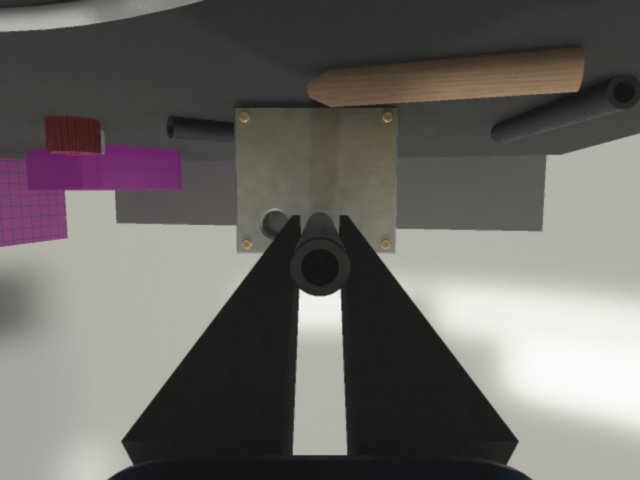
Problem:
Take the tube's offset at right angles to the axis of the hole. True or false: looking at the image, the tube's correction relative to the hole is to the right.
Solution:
False
